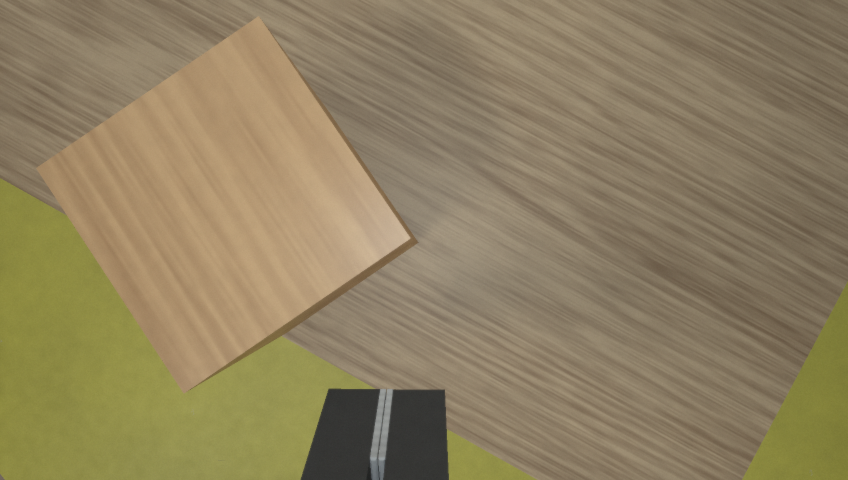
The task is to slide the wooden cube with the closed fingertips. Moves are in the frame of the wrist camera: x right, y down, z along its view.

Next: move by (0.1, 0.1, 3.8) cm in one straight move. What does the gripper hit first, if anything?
Nothing

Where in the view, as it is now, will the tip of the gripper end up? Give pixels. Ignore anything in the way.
(400, 370)

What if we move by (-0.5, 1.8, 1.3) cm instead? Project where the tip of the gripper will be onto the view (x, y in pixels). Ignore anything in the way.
(373, 460)

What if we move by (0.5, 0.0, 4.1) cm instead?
(414, 365)

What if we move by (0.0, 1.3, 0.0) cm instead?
(388, 471)

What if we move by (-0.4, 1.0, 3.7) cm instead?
(387, 397)

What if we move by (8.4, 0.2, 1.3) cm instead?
(690, 404)

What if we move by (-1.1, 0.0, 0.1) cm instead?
(344, 417)
